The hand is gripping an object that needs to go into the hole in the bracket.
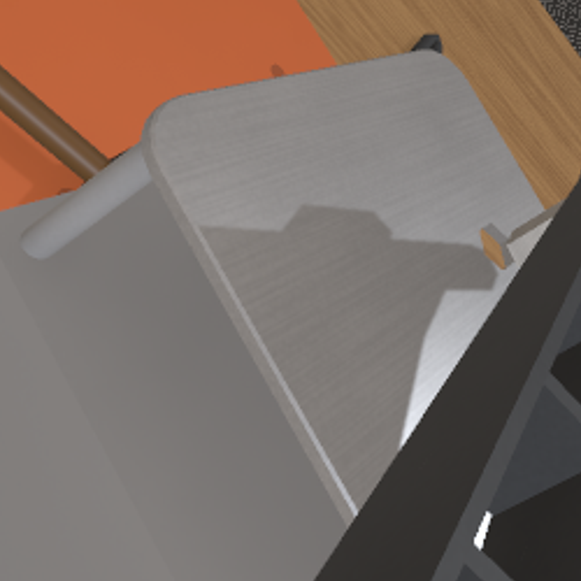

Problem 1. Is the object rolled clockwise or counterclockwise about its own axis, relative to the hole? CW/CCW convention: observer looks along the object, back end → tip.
counterclockwise
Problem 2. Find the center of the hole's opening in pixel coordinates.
(497, 246)
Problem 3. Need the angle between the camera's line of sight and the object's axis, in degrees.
60
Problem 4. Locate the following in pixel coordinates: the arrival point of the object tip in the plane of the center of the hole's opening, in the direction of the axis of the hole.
(499, 267)
